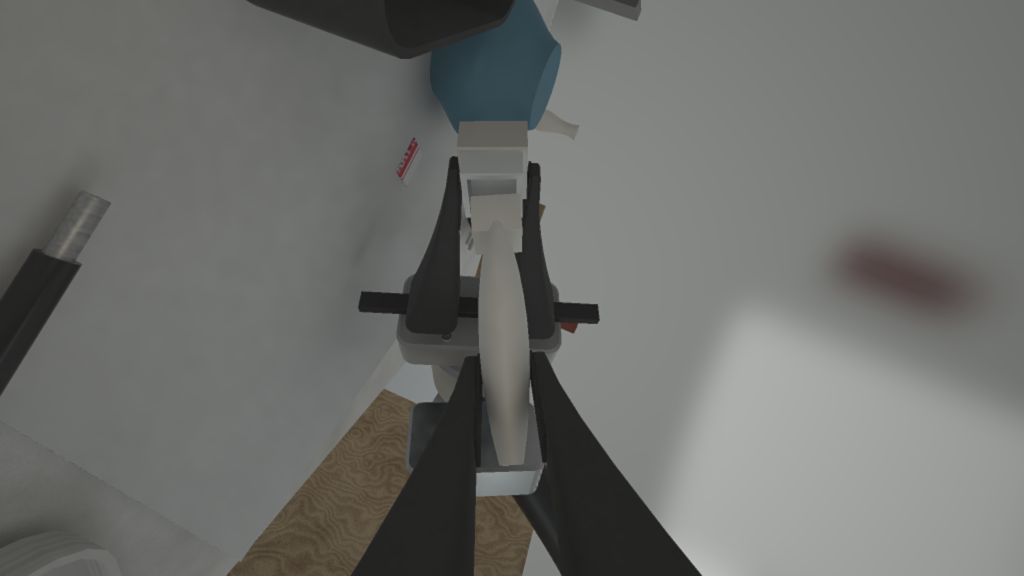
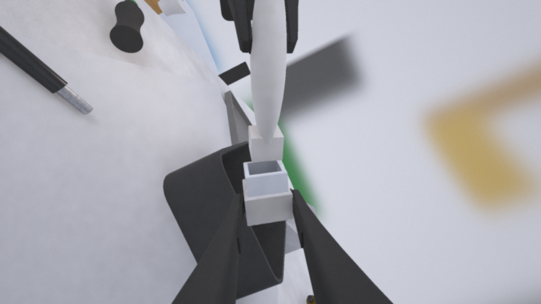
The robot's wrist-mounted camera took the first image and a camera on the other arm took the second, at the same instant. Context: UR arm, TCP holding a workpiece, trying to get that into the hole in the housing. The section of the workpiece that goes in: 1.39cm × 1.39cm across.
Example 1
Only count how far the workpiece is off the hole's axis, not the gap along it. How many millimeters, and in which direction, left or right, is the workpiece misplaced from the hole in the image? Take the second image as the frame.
1.0 mm, right

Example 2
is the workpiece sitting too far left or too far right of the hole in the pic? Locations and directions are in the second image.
too far right

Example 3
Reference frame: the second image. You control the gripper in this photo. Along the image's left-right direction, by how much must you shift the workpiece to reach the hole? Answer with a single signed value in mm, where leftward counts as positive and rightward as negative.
+1.0 mm

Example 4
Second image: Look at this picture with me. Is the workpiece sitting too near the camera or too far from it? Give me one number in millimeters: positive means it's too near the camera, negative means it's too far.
-1.8 mm

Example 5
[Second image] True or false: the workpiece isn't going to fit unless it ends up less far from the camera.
True

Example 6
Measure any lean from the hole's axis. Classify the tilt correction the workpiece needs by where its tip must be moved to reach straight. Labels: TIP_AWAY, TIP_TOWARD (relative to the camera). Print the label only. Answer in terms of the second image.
TIP_TOWARD

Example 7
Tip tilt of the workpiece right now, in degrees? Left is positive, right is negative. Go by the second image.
+5°
